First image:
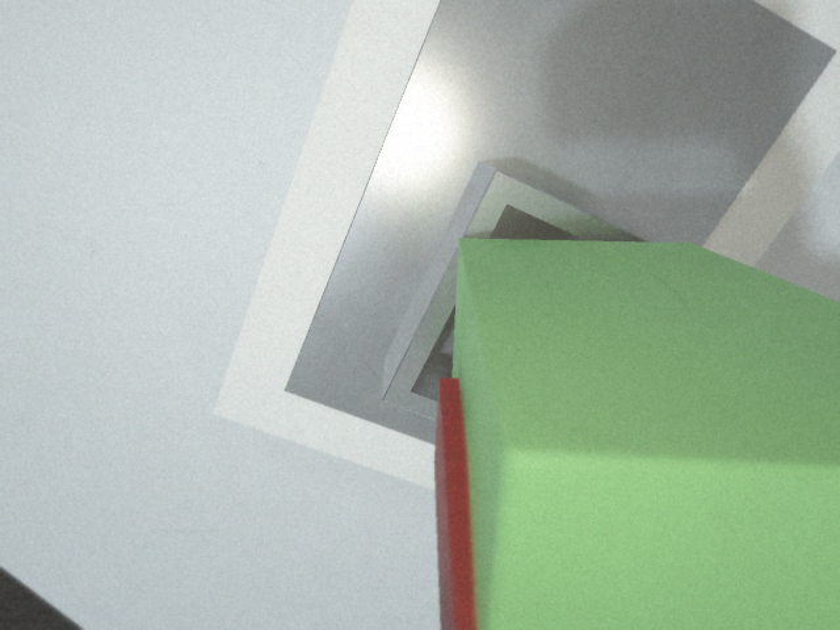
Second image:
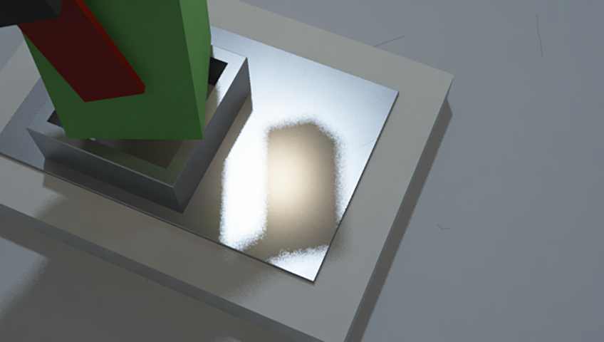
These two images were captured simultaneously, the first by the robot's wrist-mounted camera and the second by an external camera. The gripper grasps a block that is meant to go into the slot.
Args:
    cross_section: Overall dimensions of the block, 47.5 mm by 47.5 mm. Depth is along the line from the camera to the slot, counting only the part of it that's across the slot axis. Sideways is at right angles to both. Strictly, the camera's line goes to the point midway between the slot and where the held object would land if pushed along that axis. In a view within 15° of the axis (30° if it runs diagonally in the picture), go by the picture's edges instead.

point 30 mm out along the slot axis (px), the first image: x=600, y=419

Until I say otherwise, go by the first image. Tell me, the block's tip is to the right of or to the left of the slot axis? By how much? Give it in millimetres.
1.9 mm right

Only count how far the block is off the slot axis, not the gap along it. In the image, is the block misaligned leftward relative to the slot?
No
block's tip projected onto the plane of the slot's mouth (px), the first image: x=553, y=335
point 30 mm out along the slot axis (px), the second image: x=121, y=42
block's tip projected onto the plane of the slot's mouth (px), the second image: x=145, y=93
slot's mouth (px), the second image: x=139, y=91

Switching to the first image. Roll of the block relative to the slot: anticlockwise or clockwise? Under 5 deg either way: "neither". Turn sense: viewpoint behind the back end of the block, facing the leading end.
anticlockwise

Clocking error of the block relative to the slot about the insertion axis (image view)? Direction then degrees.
CCW 23 deg
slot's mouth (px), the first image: x=549, y=344

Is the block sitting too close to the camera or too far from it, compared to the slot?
Too close
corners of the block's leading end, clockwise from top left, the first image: x=461, y=240, x=685, y=245, x=644, y=433, x=452, y=425
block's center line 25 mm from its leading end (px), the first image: x=593, y=402
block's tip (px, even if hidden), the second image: x=143, y=86

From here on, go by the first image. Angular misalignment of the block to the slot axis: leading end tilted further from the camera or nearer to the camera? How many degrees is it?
4 deg further

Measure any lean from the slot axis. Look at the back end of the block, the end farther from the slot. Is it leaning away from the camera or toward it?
Toward it
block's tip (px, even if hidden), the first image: x=558, y=343
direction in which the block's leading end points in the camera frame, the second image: [-0.02, 0.52, 0.85]

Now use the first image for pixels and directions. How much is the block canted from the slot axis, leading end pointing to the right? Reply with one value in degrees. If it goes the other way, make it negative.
+3

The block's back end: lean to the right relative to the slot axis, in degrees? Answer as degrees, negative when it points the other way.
-3
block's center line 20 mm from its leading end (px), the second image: x=133, y=51
